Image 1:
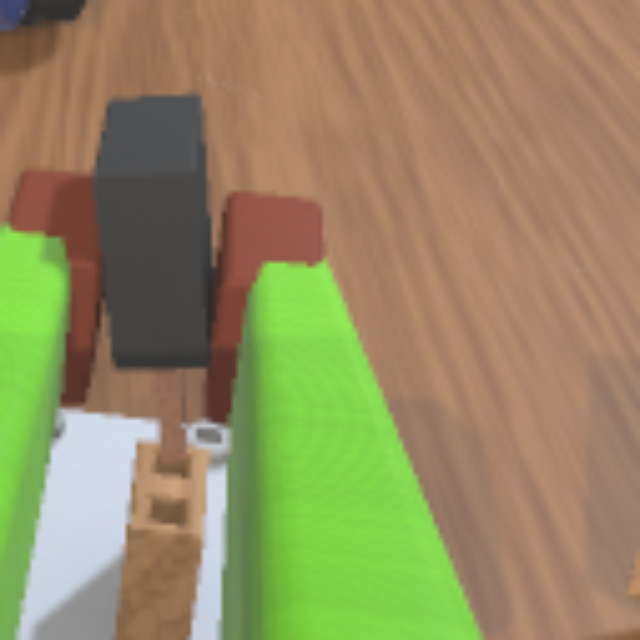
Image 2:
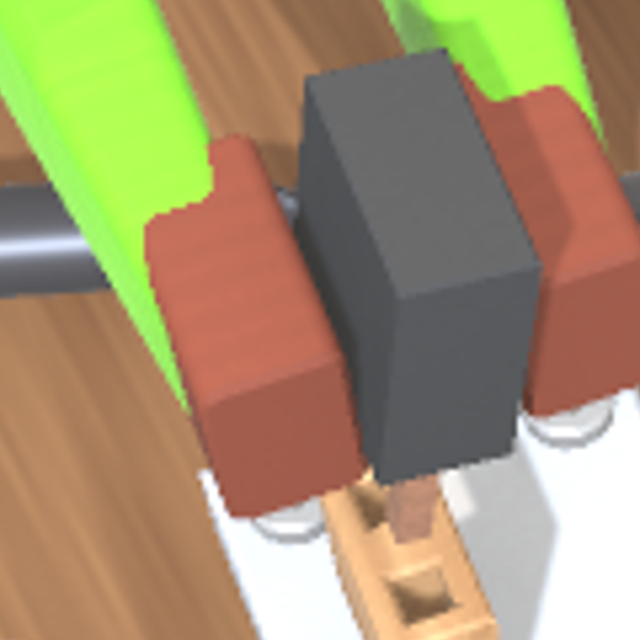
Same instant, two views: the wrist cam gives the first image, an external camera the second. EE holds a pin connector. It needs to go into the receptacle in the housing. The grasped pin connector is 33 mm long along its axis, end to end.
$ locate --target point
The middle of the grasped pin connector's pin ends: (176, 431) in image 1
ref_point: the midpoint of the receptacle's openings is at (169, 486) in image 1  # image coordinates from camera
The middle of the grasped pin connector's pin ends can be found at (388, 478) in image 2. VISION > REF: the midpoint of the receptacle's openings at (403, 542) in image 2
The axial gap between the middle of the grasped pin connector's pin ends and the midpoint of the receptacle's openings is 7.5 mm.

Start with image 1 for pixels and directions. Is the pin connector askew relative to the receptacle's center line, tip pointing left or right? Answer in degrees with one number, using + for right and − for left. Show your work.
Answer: Tip at (176, 431)
30 mm back along its center line: (152, 163)
If it were straight, that would be at (209, 165)
The difference has a component of 57.7 px left
At about 10.87 px/mm, that's 57.7 / 10.87 = 5.3 mm
Its tail end leans asin(5.3 / 30) = 10° that way, so its tip points right
Answer: 10
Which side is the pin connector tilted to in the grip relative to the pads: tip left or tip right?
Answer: Right
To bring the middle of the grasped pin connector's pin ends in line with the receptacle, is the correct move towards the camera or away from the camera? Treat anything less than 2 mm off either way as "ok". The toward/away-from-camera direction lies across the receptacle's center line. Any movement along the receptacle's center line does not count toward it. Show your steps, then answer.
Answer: Image 1: tip at (176, 431), receptacle at (169, 486)
Image 2: tip at (388, 478), receptacle at (403, 542)
Let g be the gap along the axis, d the offset away from image 1's camera, and s the offset to the right in image 1
s ≈ 0.0 mm
In image 1 it looks 5.5 mm out along the axis: 0.8 g + 0.6 d = 5.5
In image 2 it looks 4.4 mm out along the axis: 0.5 g - 0.86 d - 0.12 s = 4.4
Solving: g = 7.5 mm, d = -0.8 mm
Answer: ok
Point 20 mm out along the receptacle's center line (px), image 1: (190, 322)
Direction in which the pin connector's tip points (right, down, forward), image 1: [0.11, 0.88, 0.46]
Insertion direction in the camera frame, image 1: [-0.07, 0.88, 0.48]
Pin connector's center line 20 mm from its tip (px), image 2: (408, 299)
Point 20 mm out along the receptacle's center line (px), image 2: (370, 388)
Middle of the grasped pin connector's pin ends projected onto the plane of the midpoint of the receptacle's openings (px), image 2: (399, 533)
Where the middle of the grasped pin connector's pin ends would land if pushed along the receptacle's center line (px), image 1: (168, 490)
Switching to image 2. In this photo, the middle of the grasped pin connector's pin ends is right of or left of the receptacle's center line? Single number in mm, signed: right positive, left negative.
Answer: -0.1
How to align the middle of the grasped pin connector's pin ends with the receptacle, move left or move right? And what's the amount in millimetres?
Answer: 0.1 mm right
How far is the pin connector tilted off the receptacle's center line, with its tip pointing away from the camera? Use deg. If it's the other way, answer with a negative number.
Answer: -2
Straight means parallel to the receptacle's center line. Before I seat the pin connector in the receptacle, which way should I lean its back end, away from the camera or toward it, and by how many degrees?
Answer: Toward the camera, by 2 degrees.
